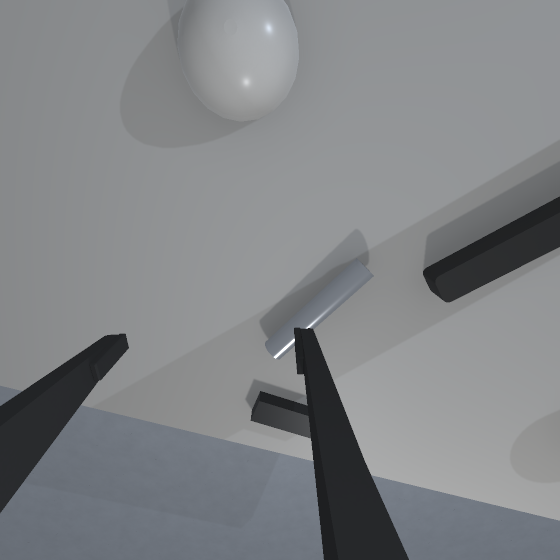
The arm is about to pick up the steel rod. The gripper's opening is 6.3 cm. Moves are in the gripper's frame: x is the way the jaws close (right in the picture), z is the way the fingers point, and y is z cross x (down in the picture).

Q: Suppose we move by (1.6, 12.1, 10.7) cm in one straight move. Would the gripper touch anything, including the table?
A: No.

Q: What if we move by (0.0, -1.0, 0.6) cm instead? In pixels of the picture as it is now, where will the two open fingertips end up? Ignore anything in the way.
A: (129, 309) and (292, 303)

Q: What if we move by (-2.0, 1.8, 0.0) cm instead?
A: (87, 381) and (244, 377)

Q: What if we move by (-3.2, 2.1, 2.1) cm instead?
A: (91, 358) and (225, 353)

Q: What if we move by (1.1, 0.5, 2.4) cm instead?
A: (180, 321) and (316, 317)

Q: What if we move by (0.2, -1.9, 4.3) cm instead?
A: (165, 260) and (293, 256)

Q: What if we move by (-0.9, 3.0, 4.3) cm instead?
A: (160, 347) and (274, 344)

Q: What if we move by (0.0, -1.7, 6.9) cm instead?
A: (179, 250) and (288, 246)

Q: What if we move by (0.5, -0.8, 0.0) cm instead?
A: (136, 319) and (307, 314)
